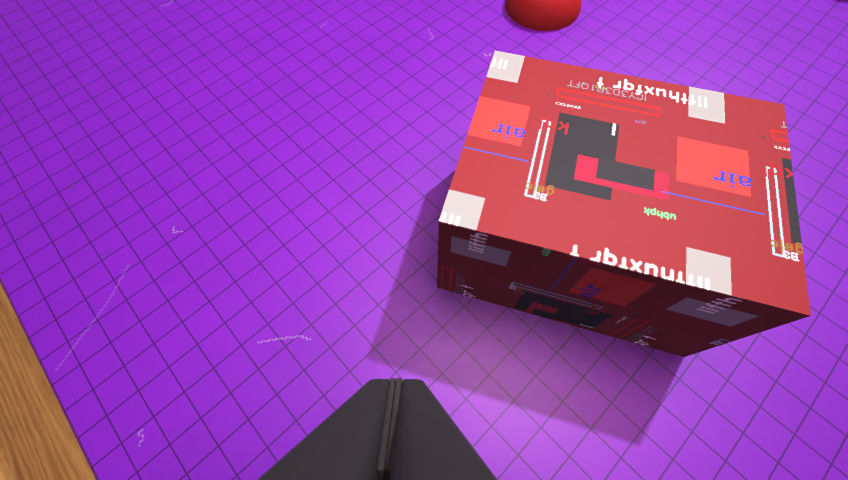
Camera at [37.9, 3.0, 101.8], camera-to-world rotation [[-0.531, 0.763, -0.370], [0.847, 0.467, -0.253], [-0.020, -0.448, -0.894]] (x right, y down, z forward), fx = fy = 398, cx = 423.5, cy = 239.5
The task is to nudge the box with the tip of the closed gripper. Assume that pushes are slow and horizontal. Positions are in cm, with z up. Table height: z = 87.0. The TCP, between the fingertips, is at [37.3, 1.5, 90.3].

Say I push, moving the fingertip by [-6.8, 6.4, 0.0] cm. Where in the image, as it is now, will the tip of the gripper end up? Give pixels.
[703, 299]

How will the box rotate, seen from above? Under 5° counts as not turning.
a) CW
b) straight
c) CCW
c
